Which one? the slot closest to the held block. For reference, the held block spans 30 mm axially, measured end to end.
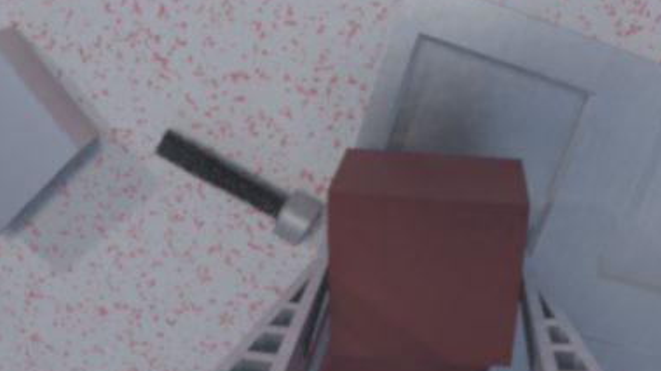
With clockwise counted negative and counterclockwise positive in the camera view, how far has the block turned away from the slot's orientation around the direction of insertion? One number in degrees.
+16°
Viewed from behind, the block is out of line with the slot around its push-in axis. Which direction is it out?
Counterclockwise
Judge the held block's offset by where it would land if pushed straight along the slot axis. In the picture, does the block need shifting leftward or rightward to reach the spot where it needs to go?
It needs shifting rightward.
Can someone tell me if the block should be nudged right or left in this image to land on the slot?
It should be nudged right.
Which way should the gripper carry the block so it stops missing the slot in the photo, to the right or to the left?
It should carry it to the right.
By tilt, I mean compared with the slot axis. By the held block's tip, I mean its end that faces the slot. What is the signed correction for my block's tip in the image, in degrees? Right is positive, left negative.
-4°
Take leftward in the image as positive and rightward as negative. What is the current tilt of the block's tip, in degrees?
-4°
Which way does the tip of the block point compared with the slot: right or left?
Right
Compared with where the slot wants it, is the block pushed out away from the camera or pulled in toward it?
Pushed out
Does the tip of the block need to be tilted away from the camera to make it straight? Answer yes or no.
yes
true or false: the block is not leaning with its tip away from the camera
true
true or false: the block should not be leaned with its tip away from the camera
false
